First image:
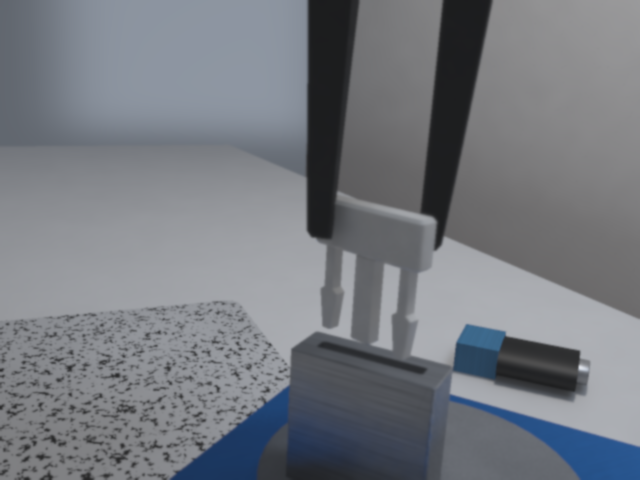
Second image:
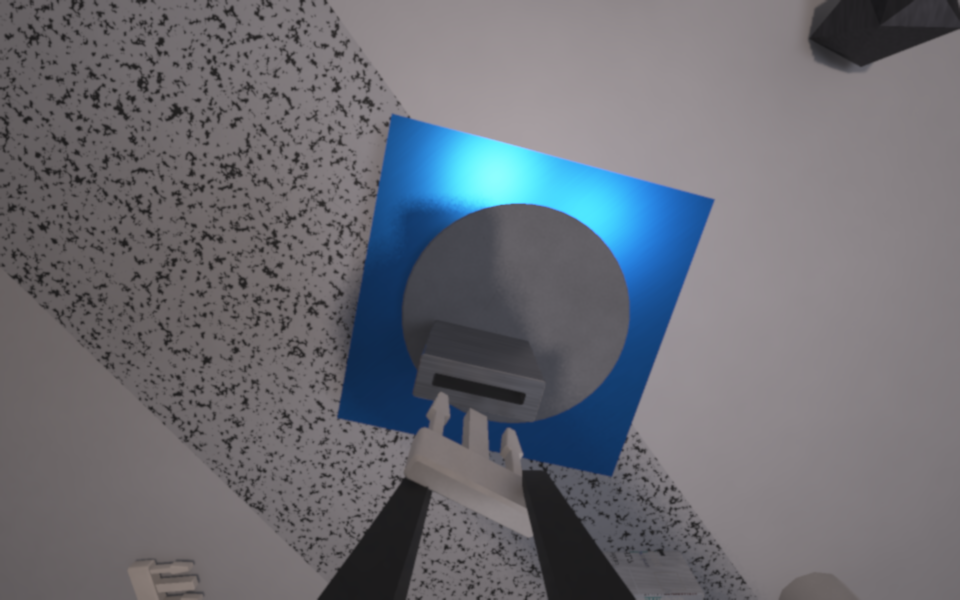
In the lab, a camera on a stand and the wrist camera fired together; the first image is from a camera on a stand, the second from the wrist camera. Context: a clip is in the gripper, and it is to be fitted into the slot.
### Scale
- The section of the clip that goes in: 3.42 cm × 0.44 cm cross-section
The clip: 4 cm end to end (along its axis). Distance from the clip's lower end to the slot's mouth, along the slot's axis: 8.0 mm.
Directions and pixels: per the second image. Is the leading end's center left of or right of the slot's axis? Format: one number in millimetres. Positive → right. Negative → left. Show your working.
Leading end at (475, 416), slot at (479, 389)
Gap along the axis ≈ 8.0 mm
Pushed straight in, it lands at (475, 405)
Its miss has a component of 3.7 px left
Scale that way ≈ 2.7 px/mm
Offset = 3.7 / 2.7 = 1.4 mm
Answer: -1.4

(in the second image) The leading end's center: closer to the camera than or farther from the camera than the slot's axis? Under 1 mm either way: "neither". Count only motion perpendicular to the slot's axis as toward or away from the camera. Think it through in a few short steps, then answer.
The second image: leading end at (475, 416), slot at (479, 389)
The first image: leading end at (364, 340), slot at (370, 357)
Let g be the gap along the axis, d the offset away from the second image's camera, and s the offset to the right in the second image
s ≈ -1.4 mm
In the second image it looks 9.3 mm out along the axis: 0.44 g + 0.9 d + 0.01 s = 9.3
In the first image it looks 4.6 mm out along the axis: 0.91 g - 0.42 d - 0.06 s = 4.6
Solving: g = 7.9 mm, d = 6.5 mm
Answer: Farther

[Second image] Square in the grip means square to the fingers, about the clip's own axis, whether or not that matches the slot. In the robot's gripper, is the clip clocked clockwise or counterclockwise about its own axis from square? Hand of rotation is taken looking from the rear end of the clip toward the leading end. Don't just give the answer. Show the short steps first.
Across its leading end, its midline runs from (437, 396) to (512, 436)
Square in the fingers, that would run from (431, 416) to (519, 416)
So it's rolled about 30° clockwise
Answer: Clockwise

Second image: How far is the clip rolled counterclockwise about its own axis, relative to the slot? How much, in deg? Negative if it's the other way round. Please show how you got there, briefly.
Across its leading end, its midline runs from (437, 396) to (512, 436)
Matched to the slot, that would run from (432, 407) to (517, 425)
So it's rolled about 17° clockwise
Answer: -17

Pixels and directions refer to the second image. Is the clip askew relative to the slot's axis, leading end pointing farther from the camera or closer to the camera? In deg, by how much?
0 deg
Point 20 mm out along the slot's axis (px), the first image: (375, 295)
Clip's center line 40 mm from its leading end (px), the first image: (374, 206)
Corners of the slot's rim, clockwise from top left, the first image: (315, 346), (323, 340), (428, 368), (422, 375)
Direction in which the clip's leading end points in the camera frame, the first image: [-0.05, 0.96, 0.26]
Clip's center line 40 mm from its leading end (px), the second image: (474, 500)
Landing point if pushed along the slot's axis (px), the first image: (362, 365)
